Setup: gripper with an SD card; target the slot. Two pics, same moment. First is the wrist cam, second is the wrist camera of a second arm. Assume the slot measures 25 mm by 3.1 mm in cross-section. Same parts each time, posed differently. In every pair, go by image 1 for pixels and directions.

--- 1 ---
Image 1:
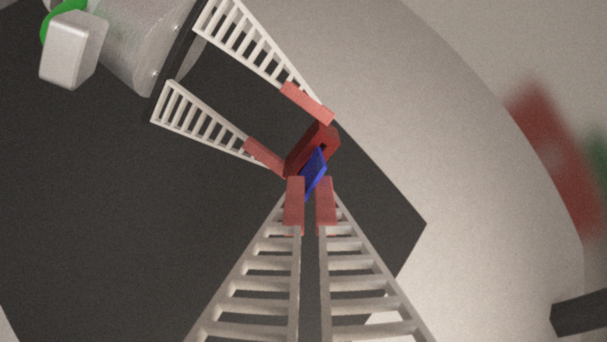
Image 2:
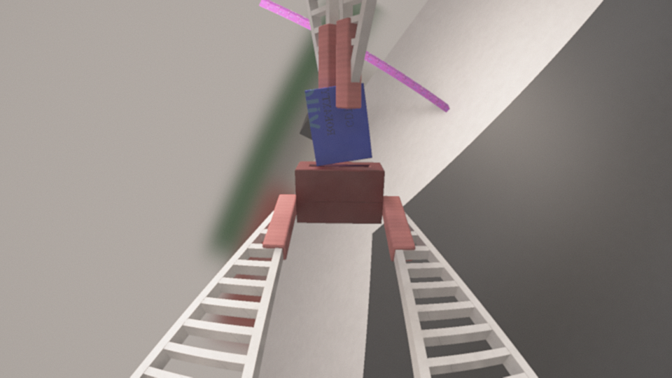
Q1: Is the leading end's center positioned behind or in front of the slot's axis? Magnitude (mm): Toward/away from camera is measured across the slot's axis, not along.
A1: Behind, 1 mm
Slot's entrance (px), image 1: [310, 160]

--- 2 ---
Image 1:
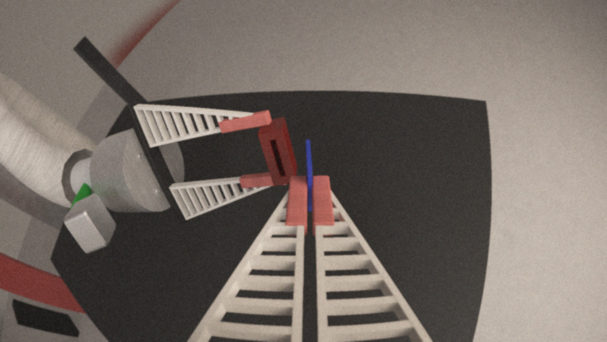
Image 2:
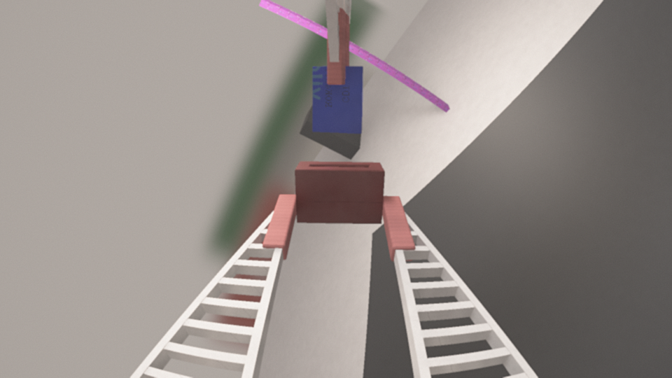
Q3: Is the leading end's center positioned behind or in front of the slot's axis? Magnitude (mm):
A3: In front, 7 mm
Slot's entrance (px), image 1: [277, 159]

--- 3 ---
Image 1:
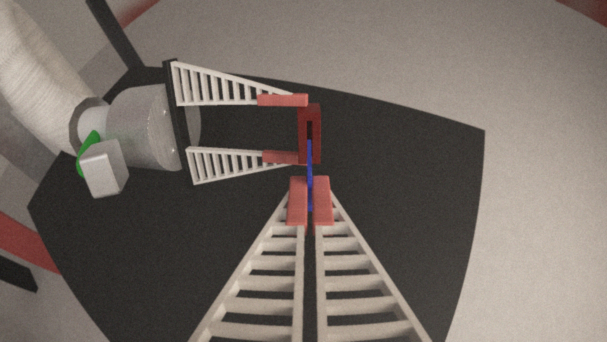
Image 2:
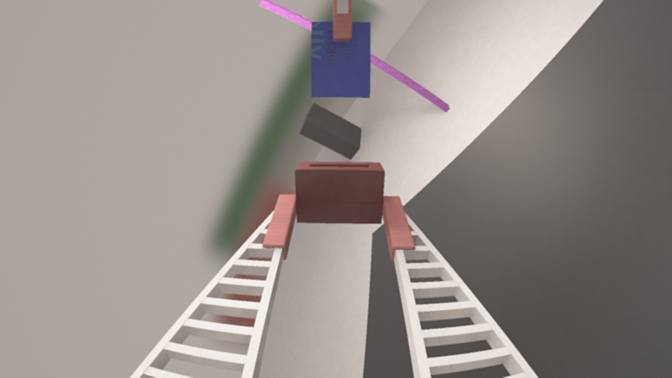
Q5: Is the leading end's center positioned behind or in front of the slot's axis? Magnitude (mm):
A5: 0 mm
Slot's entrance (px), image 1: [309, 139]

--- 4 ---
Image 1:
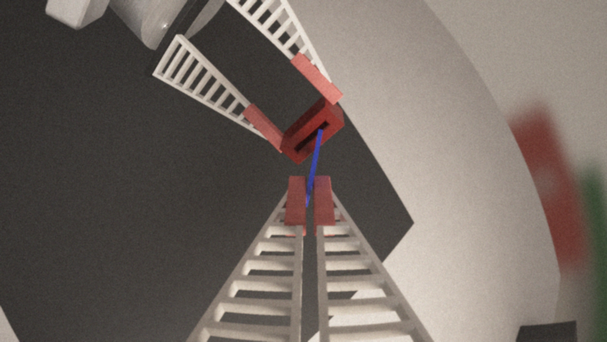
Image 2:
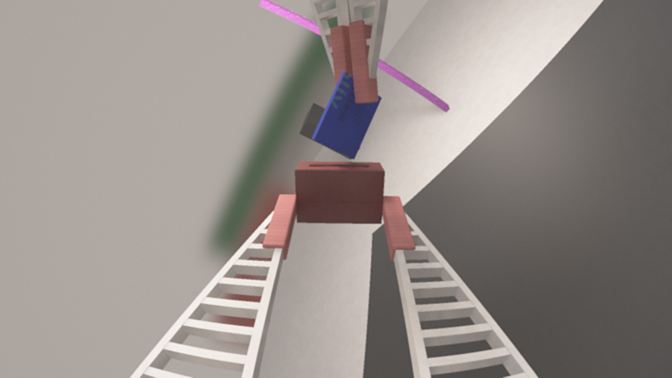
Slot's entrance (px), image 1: [310, 137]

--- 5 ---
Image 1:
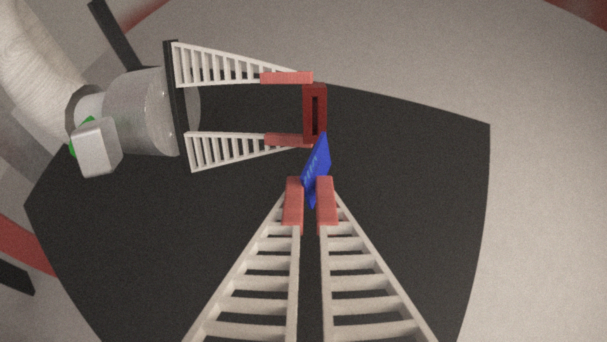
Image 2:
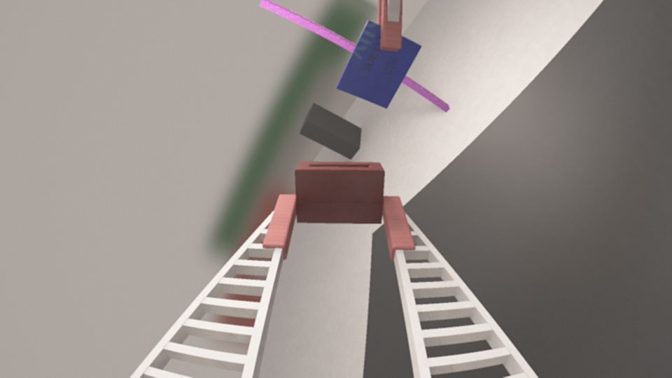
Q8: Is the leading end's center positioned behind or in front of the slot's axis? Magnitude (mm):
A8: Behind, 10 mm
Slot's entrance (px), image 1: [314, 116]

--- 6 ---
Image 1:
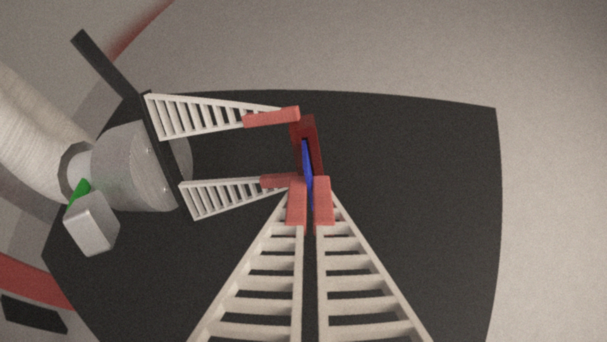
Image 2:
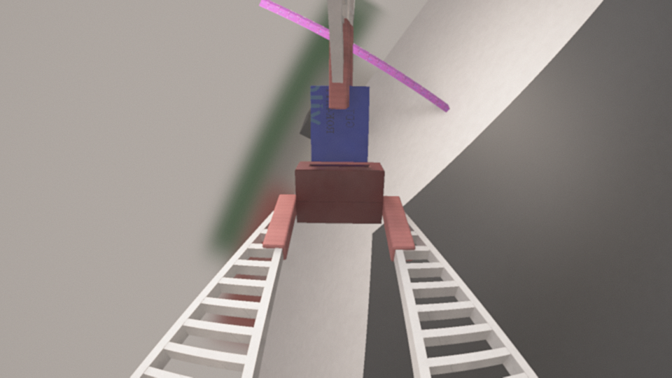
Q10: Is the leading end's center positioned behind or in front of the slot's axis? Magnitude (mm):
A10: 0 mm
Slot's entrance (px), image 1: [307, 158]
